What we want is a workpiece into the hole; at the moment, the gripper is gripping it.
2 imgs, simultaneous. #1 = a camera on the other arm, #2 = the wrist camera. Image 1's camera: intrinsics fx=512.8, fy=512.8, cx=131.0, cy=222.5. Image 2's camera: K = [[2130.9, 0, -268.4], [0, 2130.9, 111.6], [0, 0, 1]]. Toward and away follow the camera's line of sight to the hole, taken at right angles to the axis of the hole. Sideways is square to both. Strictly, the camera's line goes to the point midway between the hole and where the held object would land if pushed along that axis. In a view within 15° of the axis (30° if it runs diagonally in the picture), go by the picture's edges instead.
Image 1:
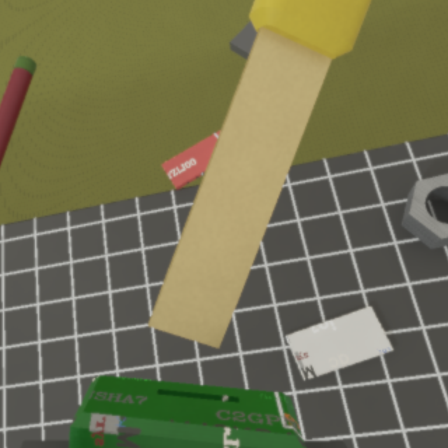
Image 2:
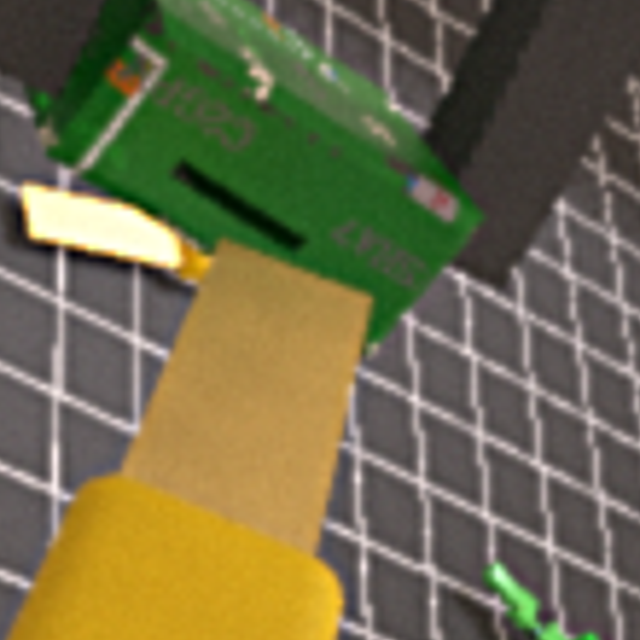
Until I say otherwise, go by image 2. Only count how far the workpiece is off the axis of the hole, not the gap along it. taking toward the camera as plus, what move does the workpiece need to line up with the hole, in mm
+3 mm
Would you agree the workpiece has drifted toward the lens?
No
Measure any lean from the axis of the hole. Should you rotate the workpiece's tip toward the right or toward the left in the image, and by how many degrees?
Toward the left, 15°
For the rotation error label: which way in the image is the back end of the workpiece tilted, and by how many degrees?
Left, 15°
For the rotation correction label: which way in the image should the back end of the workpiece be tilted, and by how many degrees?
Right, 15°
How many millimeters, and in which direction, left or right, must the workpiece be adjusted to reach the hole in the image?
2 mm, left
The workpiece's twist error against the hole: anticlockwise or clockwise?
The twist error is anticlockwise.
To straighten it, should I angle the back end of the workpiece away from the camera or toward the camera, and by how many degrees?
Away from the camera, 12 degrees
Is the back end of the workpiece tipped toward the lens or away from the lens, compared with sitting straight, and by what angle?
Toward the lens, 12°
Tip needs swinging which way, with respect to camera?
Toward the camera.
